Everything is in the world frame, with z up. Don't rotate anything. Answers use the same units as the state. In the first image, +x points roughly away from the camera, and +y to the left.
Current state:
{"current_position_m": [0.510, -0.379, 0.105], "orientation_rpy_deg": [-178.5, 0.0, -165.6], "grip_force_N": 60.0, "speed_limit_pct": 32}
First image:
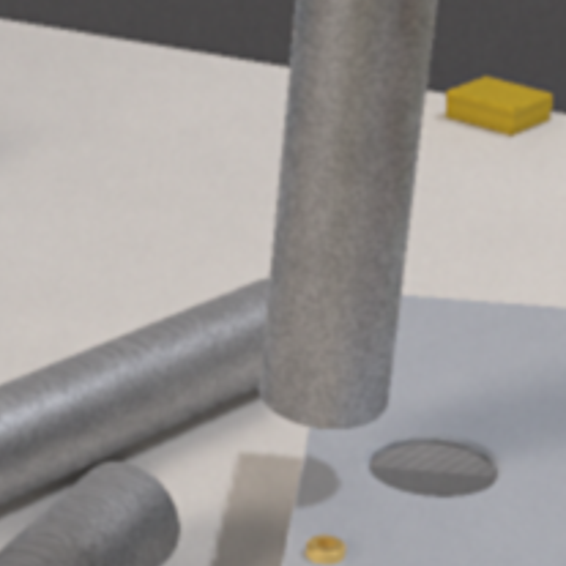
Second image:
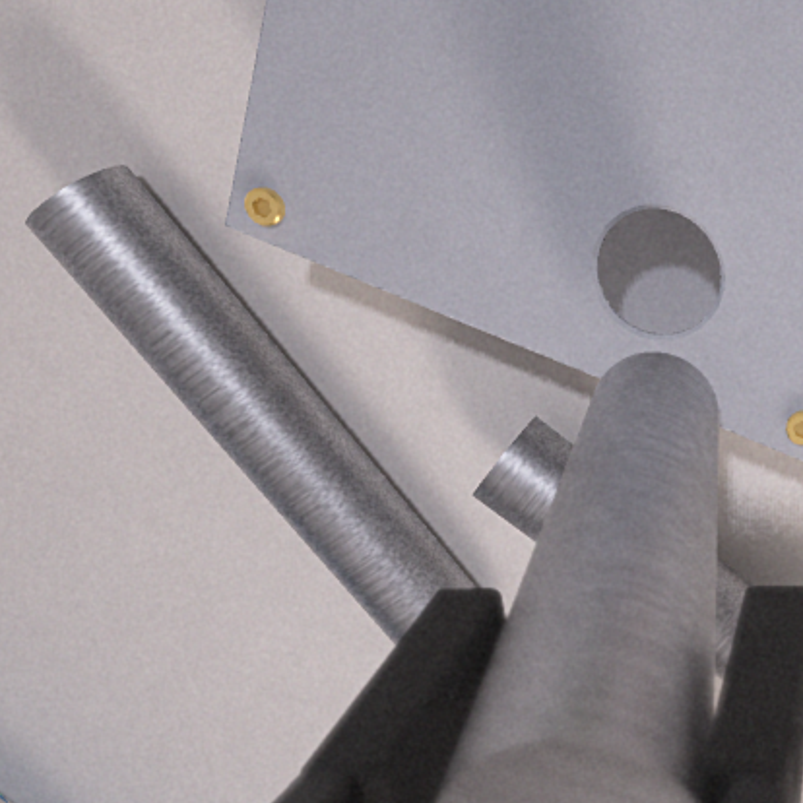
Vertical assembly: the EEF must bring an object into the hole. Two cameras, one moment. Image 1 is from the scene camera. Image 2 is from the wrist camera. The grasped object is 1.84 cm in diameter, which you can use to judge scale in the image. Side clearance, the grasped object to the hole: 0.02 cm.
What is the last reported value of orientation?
[-178.5, 0.0, -165.6]
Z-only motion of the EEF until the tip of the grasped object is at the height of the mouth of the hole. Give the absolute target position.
[0.510, -0.379, 0.092]
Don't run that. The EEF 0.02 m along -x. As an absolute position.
[0.490, -0.379, 0.105]
